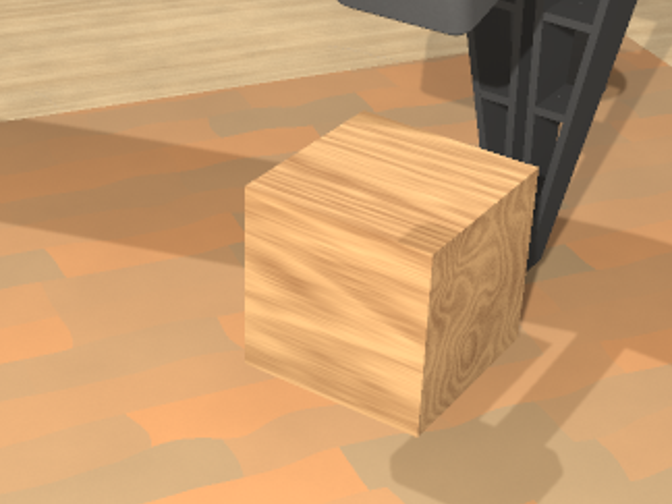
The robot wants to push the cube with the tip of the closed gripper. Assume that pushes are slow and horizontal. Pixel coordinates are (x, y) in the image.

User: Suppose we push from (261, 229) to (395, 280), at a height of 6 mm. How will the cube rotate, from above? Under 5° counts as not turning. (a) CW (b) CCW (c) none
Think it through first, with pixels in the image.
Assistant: In the image, it goes mostly right.
The center of mass is at (389, 267). Projected to the push's height, it's at (384, 335).
The push's line passes above the center of mass.
Pushing right, above the center of mass, turns it clockwise.
Answer: a
